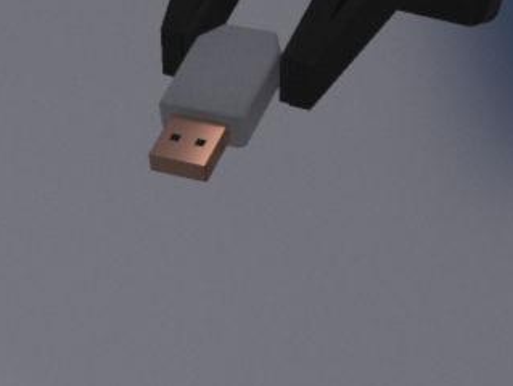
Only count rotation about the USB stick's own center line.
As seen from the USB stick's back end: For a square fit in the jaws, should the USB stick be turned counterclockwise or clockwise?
Counterclockwise
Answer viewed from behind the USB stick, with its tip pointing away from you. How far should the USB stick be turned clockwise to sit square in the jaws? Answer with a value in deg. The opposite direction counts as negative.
-5
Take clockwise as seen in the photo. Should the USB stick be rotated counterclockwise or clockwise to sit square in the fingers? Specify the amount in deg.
Clockwise, 5°
